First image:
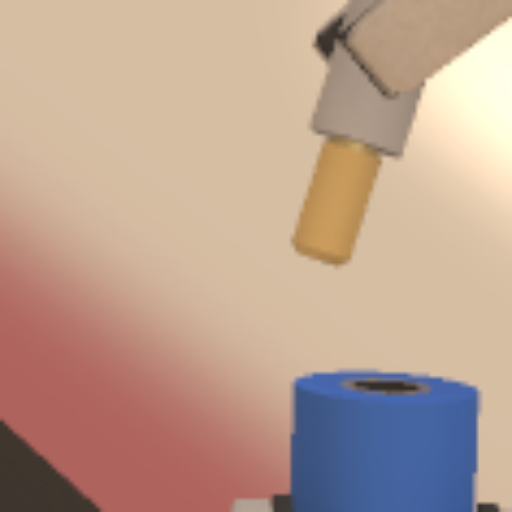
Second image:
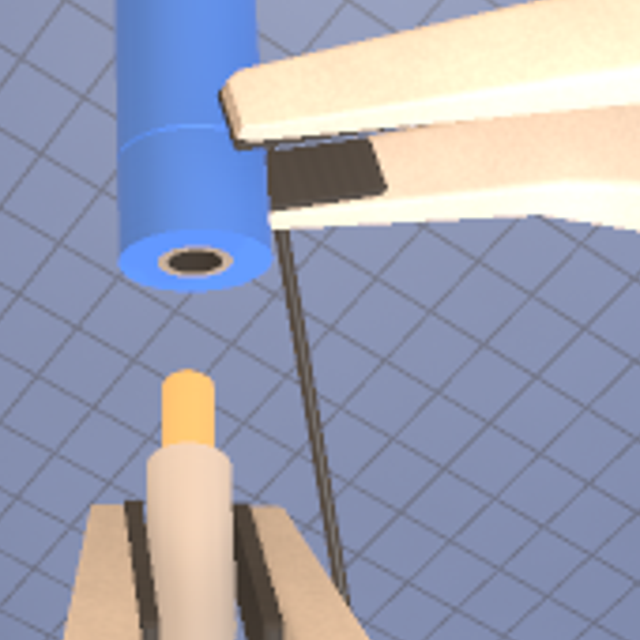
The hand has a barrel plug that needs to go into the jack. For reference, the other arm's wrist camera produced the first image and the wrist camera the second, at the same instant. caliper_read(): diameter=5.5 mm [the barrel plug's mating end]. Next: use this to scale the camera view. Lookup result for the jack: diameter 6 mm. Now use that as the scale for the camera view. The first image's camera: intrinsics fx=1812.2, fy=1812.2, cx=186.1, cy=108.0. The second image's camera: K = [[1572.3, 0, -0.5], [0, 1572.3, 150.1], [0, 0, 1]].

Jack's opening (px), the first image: (385, 386)
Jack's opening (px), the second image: (195, 261)
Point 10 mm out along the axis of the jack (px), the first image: (390, 275)

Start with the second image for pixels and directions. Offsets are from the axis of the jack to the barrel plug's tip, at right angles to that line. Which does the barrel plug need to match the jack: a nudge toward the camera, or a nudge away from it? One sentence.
It needs a nudge toward the camera.
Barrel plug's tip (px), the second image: (188, 380)
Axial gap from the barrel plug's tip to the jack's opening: 11.1 mm
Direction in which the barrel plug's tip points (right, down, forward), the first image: [-0.31, 0.95, -0.07]

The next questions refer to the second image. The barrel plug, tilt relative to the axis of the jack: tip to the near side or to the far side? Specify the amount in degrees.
Far side, 17°

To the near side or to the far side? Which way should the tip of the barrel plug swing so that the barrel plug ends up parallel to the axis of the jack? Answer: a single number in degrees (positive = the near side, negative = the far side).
17
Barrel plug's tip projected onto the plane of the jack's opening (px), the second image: (184, 285)
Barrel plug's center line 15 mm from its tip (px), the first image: (368, 100)
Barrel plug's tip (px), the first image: (317, 260)
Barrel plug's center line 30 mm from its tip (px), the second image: (190, 637)
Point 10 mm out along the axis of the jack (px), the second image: (198, 348)
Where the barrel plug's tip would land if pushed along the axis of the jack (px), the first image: (313, 384)
